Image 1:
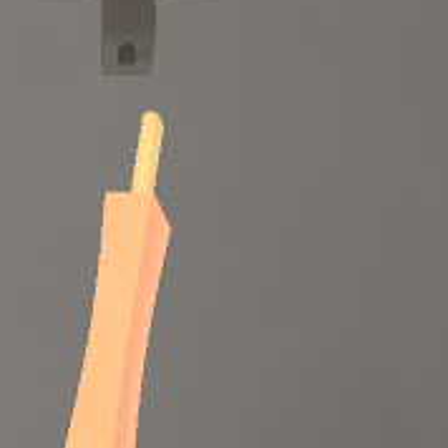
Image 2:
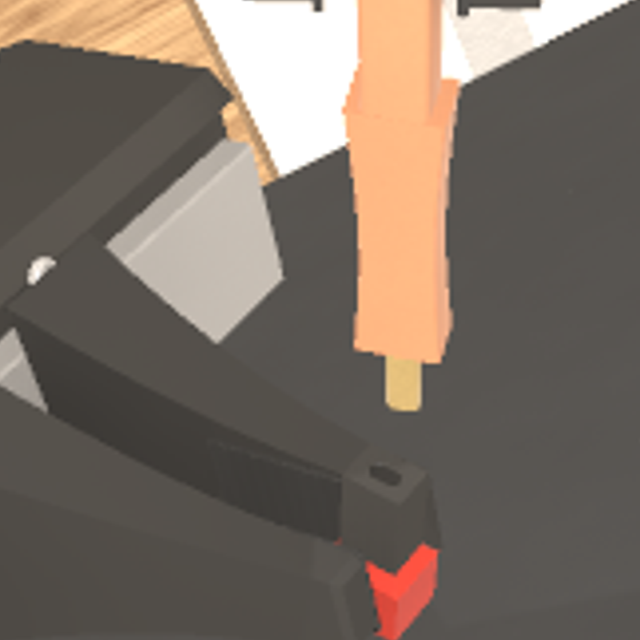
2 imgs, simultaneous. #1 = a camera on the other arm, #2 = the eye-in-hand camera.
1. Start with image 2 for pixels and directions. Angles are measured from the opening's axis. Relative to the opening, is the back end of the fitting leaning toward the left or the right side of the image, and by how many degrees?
Toward the left side, 3 degrees
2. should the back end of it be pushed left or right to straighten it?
right
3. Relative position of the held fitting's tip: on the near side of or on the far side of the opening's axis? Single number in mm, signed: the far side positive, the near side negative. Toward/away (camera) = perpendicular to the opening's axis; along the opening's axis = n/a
+2
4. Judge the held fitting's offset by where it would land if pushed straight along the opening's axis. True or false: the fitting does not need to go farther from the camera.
True
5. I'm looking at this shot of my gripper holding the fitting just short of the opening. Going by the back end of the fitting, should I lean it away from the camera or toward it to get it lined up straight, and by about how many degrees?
Away from the camera, 9°
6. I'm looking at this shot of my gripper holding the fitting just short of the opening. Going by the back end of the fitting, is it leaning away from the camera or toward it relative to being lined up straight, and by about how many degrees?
Toward the camera, 9°
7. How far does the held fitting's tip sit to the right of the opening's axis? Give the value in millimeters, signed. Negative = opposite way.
+1
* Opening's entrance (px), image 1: (127, 55)
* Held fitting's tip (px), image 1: (153, 120)
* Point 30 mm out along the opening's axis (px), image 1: (132, 298)
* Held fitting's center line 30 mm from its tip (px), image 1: (113, 371)
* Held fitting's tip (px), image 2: (403, 403)
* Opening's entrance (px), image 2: (385, 473)
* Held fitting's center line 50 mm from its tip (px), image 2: (400, 12)
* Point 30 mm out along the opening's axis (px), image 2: (399, 253)
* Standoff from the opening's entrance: 8 mm
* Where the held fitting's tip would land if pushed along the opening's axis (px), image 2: (399, 458)
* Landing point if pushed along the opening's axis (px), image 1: (151, 55)
